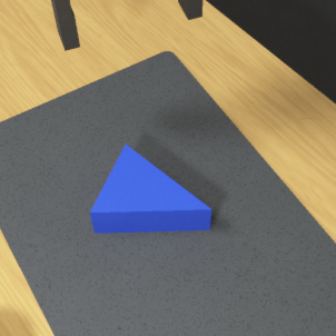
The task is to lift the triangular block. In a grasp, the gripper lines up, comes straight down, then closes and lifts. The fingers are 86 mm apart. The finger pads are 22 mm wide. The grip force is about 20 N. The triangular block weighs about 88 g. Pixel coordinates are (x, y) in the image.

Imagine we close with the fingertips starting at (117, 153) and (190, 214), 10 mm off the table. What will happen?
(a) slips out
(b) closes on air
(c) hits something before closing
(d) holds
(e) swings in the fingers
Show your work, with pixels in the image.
Way in: a finger hits the triangular block at (184, 205).
Answer: c
